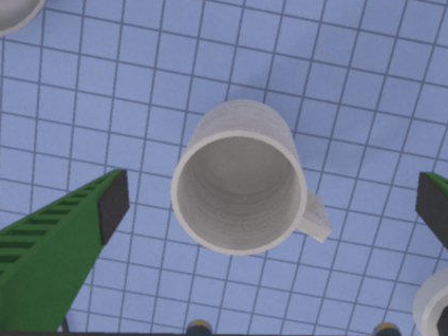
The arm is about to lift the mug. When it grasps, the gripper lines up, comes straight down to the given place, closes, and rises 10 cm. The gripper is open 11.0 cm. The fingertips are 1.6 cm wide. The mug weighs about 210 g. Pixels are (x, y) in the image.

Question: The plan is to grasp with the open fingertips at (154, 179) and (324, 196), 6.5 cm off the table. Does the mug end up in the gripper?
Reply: Yes
